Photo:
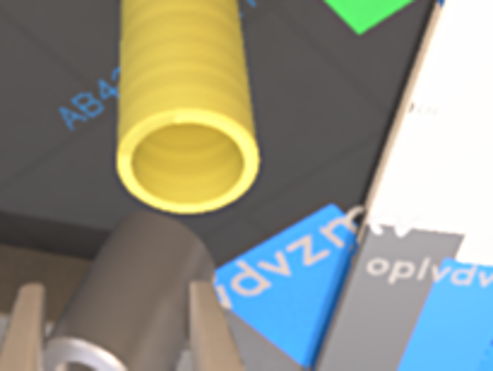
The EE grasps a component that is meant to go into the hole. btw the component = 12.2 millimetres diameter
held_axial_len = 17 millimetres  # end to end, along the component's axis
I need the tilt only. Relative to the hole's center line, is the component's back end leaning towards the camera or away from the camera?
Towards
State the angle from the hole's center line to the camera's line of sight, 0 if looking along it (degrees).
47
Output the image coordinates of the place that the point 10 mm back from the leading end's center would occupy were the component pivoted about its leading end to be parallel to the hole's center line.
[165, 345]
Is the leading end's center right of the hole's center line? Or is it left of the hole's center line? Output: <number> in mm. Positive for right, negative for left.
-3.1
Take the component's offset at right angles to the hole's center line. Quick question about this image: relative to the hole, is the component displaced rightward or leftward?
It's displaced leftward.
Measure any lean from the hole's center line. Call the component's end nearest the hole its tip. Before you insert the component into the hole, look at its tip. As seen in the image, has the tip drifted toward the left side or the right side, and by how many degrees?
The right side, 24 degrees
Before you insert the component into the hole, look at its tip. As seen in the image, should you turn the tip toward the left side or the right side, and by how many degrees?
The left side, 24 degrees
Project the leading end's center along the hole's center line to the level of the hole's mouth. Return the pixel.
[161, 170]
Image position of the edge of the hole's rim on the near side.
[186, 121]
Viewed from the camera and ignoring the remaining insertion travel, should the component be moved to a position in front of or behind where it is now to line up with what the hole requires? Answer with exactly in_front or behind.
in_front
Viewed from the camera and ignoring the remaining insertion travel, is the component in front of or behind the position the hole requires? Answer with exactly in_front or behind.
behind
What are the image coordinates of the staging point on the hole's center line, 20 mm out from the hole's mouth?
[195, 320]
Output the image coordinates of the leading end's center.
[163, 257]
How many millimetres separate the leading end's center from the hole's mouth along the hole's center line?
12.0 mm
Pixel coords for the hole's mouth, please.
[187, 164]
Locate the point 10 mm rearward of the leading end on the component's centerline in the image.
[123, 330]
